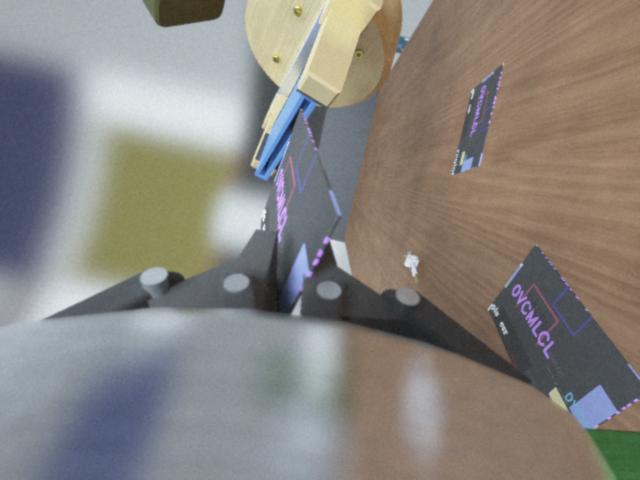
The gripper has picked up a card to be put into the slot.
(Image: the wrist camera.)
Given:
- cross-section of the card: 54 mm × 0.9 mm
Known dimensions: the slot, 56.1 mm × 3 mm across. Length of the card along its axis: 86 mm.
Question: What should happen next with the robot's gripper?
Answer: Swing the card's rear end 8° to the left and 28° away from the viewer, pivoting on its tip. Twist it 7° clockwise, as seen from its rear end. Shift the card 3 mm to the left and 3 mm away from the viewer. Then guide it straight in.
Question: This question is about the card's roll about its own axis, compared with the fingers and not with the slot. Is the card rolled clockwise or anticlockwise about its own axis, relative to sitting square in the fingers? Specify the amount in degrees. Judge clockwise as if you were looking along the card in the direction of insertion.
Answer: clockwise, 17°
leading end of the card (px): (279,168)
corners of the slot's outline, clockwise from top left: (304,99), (311,102), (264,177), (259,174)
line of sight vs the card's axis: 22°
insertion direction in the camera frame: [0.16, -0.84, 0.51]
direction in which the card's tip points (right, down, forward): [-0.13, -0.57, 0.81]
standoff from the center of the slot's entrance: 17 mm
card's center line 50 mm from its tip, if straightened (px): (248,267)
